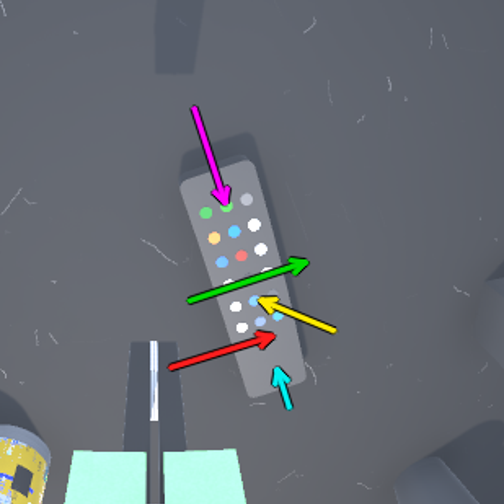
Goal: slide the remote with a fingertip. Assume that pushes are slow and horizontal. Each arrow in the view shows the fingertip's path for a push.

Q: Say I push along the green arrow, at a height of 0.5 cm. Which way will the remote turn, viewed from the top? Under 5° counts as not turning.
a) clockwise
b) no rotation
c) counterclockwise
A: a
